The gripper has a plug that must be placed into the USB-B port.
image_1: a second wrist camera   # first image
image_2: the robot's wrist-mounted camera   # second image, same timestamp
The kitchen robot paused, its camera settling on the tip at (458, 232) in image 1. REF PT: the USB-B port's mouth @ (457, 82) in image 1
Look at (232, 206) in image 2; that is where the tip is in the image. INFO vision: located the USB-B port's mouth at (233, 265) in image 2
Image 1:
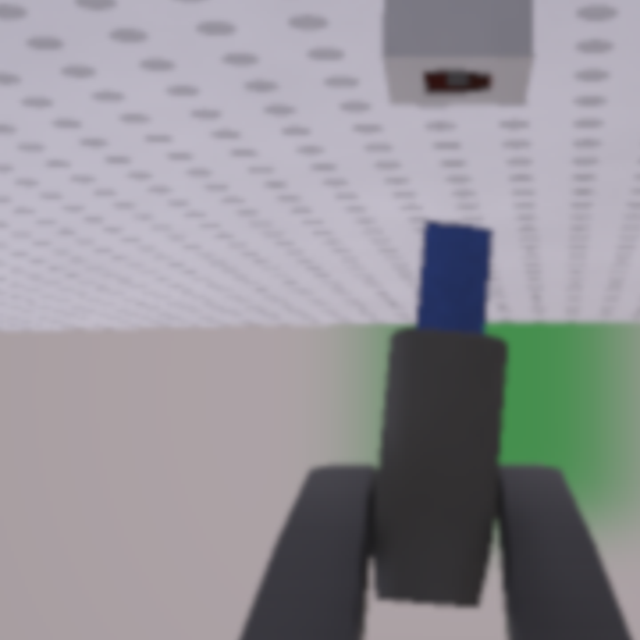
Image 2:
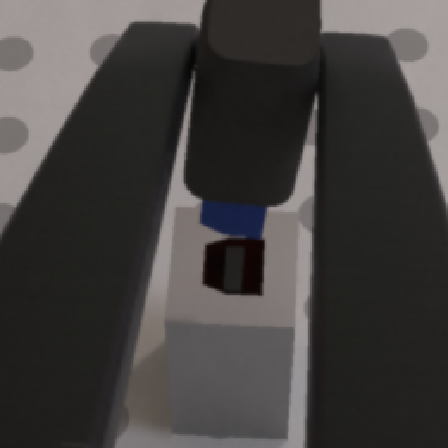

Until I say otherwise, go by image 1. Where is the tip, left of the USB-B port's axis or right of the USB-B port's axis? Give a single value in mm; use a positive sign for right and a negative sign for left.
0

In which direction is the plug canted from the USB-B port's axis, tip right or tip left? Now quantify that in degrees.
4.8° right

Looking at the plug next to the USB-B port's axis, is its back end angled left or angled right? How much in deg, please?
4.8° left

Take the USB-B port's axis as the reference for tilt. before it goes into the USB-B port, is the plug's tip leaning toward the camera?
no

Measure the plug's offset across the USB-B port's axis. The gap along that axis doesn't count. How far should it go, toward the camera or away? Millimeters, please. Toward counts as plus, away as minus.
-3 mm

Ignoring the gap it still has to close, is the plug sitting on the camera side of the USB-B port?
Yes
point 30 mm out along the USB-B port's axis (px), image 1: (458, 345)
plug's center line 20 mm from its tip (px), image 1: (443, 416)
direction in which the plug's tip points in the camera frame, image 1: [0.08, -0.99, 0.14]
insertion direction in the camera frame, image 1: [0.00, -1.00, 0.07]
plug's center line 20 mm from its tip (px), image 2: (247, 118)
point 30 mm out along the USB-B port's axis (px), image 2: (234, 128)
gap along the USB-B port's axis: 18 mm
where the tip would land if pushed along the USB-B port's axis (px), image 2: (232, 283)
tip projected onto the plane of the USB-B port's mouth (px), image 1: (458, 74)

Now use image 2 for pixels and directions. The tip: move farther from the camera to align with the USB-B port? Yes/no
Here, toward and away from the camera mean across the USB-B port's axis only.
yes
